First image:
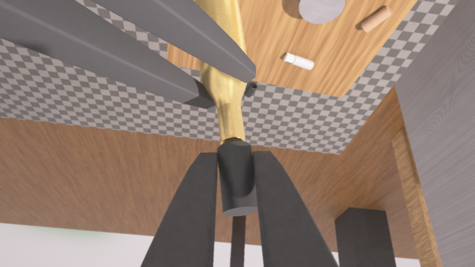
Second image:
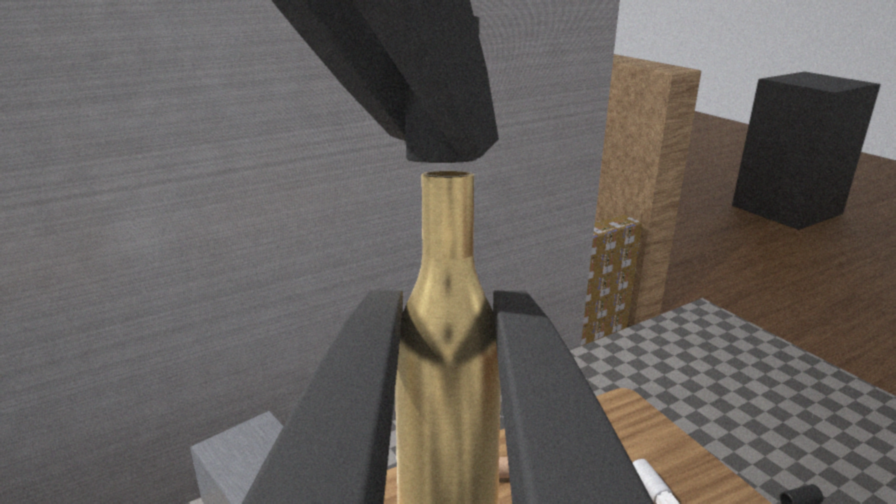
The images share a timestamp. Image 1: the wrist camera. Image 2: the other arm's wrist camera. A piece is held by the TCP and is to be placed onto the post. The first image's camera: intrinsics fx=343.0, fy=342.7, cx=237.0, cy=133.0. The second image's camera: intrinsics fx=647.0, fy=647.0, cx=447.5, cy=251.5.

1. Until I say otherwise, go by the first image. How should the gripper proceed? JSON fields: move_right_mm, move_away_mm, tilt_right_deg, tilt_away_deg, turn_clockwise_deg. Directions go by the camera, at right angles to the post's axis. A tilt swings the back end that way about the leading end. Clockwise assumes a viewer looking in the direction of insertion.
{"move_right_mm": -0.1, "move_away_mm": 1.6, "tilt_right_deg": 0, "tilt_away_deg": 0, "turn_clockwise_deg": 0}
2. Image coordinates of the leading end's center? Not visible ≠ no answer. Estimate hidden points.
(234, 147)
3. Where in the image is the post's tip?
(233, 143)
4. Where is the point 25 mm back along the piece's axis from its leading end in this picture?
(240, 205)
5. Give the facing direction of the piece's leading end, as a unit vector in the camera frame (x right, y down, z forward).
[-0.11, -0.89, 0.43]
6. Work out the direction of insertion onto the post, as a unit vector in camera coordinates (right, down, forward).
[-0.11, -0.89, 0.43]
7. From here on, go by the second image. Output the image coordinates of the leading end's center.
(442, 159)
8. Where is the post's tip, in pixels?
(448, 173)
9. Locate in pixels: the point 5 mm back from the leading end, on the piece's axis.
(441, 134)
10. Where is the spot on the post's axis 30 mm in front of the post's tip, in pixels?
(447, 21)
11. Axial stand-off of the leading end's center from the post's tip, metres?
0.003 m
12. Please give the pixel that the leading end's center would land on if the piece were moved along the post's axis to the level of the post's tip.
(442, 174)
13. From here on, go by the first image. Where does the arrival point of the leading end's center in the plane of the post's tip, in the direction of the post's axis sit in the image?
(233, 141)
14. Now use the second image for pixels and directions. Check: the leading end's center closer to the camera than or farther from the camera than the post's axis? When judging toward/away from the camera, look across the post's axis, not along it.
closer
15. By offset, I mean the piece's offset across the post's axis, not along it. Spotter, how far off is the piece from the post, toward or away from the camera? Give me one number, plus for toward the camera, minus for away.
+1 mm
